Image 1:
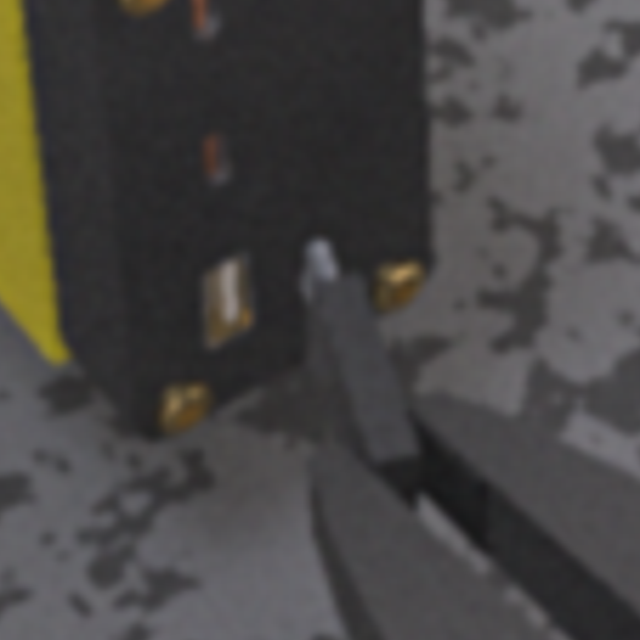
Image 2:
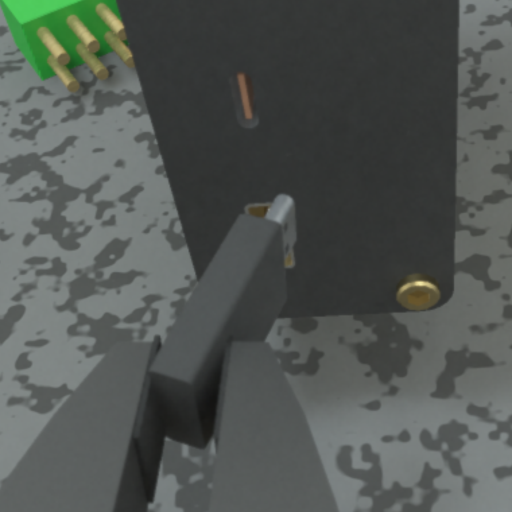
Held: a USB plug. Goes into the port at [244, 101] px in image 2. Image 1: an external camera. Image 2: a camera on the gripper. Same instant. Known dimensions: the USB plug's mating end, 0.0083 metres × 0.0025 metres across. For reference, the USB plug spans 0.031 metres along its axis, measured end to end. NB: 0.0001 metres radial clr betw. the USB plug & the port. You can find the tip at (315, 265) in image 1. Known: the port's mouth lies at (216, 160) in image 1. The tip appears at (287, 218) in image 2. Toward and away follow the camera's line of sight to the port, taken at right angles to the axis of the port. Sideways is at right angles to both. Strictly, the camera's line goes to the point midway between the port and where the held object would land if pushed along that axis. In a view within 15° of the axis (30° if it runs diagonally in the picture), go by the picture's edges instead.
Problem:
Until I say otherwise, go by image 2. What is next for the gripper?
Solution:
Tilt the USB plug's rear end 19° to the right and 3° nearer to the camera, pivoting on its tip. Roll it 5° anticlockwise, as seen from its rear end. Move the USB plug 6.5 mm to the left and 9.0 mm nearer to the camera. Then push it straight in.
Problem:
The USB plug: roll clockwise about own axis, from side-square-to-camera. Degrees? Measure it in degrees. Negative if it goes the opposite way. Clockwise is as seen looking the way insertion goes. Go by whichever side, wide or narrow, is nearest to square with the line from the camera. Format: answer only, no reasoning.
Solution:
-23
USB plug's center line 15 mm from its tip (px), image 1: (352, 374)
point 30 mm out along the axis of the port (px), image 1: (383, 347)
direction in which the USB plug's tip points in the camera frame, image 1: [-0.31, -0.68, 0.66]
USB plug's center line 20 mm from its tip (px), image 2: (221, 334)
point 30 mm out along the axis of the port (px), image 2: (225, 278)
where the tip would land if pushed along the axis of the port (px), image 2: (290, 161)
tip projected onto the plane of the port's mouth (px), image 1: (257, 200)
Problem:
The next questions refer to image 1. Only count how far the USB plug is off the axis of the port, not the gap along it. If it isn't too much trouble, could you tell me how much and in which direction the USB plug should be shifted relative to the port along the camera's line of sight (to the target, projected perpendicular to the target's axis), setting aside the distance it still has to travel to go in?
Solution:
11.0 mm toward the camera
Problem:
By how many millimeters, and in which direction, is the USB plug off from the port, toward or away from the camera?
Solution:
11.0 mm away from the camera
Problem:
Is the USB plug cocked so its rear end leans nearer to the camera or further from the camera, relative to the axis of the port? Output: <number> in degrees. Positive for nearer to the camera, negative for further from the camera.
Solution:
9
